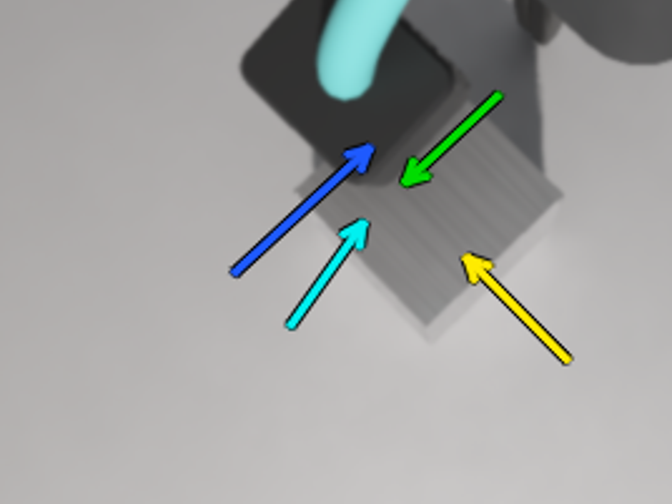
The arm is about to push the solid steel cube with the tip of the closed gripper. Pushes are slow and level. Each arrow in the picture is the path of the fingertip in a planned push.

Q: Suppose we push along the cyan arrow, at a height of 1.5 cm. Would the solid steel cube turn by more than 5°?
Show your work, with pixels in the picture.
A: The push goes from [290, 325] to [363, 223].
In the picture, it goes mostly up.
The center of mass is at [431, 213]. Projected to the push's height, it's at [432, 221].
The push's line passes left of the center of mass.
Pushing up, left of the center of mass, turns it clockwise.
Answer: Yes
